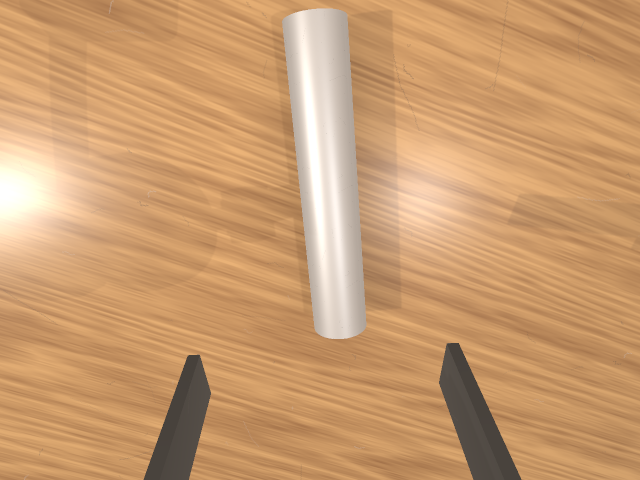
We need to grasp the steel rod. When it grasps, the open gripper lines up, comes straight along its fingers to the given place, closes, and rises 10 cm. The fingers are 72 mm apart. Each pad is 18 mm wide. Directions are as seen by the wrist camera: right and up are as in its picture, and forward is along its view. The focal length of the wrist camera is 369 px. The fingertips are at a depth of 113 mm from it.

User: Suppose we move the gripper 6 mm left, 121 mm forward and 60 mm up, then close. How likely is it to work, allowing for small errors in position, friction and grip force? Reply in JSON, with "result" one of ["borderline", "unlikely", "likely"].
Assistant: {"result": "borderline"}
